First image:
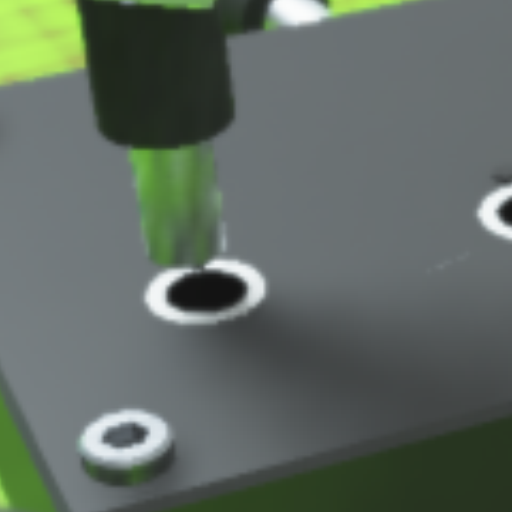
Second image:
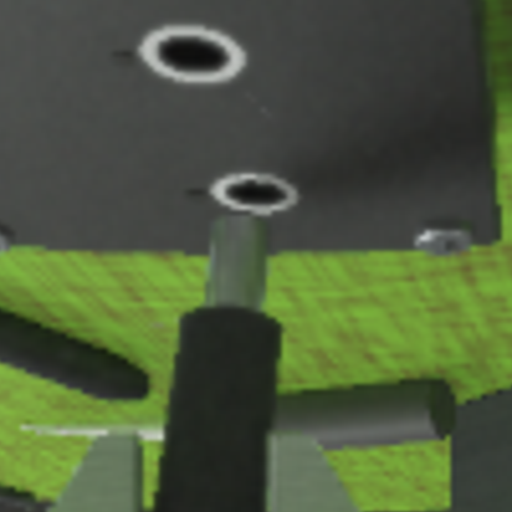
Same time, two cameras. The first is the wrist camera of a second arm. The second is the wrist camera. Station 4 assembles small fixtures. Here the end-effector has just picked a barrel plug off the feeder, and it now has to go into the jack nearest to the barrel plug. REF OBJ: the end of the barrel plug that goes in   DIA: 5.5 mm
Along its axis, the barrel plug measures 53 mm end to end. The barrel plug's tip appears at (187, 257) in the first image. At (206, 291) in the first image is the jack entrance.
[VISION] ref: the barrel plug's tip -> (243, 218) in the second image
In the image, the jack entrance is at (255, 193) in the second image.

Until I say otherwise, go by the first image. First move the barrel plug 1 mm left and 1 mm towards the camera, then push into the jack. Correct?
No. That move goes the wrong way. Shift the barrel plug 1 mm right and 1 mm towards the camera. Then slide it straight in.
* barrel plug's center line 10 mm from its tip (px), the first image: (168, 130)
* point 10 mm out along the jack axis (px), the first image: (187, 166)
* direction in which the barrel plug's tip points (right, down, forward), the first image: [-0.01, 0.79, 0.61]
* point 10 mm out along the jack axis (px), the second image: (246, 287)
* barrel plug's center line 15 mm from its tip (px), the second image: (226, 363)
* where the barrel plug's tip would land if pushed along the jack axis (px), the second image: (246, 196)
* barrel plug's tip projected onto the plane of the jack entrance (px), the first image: (192, 286)

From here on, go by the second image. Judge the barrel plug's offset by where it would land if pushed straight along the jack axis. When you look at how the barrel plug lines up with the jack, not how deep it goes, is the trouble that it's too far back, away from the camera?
Yes
